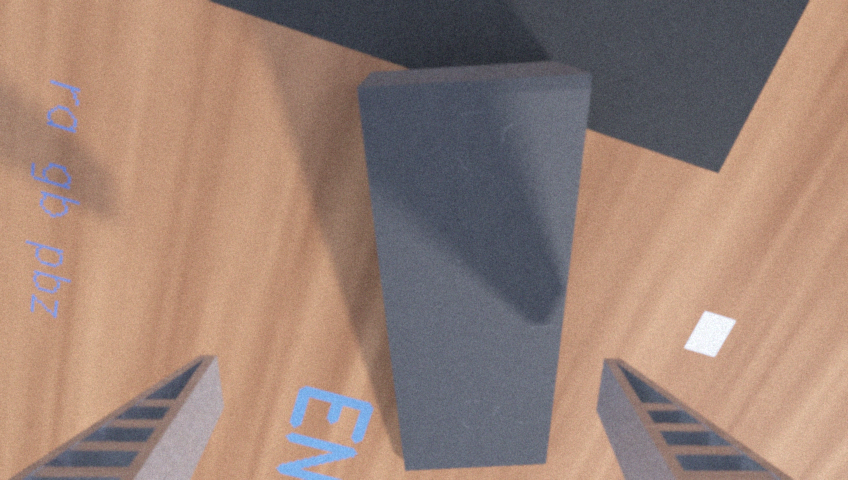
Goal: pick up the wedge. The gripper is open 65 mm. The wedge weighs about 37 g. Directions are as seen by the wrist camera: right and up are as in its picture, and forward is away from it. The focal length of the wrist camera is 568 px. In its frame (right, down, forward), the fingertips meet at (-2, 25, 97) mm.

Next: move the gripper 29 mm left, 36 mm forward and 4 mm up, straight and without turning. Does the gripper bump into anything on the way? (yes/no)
yes
